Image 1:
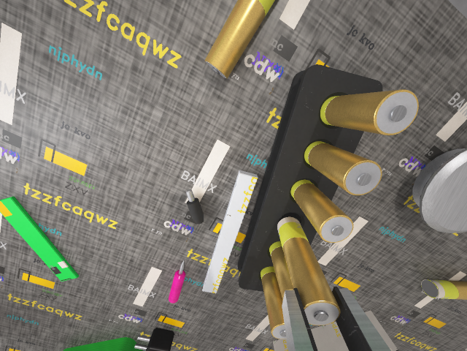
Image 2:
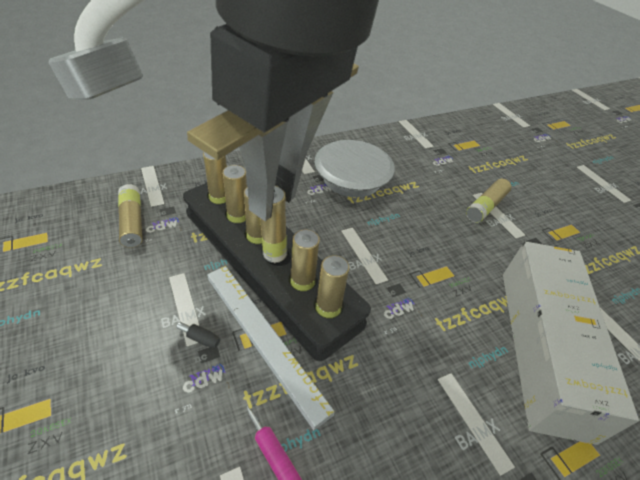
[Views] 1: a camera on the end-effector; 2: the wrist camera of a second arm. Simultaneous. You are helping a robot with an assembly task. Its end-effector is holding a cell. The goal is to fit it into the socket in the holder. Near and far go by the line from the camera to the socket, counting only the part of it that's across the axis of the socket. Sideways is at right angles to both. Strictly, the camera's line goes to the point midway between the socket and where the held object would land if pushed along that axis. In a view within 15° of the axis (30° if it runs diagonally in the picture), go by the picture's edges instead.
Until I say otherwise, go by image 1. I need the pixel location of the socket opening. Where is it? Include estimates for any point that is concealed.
(291, 223)

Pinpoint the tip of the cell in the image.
(288, 226)

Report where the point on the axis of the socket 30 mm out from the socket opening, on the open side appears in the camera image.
(305, 250)

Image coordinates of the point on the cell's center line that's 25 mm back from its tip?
(297, 249)

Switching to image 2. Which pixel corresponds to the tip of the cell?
(275, 253)

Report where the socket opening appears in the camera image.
(279, 255)

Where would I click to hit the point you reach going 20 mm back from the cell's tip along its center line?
(274, 237)

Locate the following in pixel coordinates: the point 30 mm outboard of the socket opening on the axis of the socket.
(279, 229)

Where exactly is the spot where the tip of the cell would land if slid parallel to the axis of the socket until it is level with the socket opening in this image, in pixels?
(275, 257)

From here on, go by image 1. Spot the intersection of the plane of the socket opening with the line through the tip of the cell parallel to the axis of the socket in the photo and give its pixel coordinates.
(286, 222)

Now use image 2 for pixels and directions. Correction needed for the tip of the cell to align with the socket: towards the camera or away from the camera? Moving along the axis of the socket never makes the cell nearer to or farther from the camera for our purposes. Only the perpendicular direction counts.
Away

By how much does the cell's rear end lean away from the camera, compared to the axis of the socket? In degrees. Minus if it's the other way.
-4

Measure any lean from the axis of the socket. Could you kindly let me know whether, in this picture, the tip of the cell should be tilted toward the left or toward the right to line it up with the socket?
The tip should be tilted toward the left.

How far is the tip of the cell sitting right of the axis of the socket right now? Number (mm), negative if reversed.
-3.5
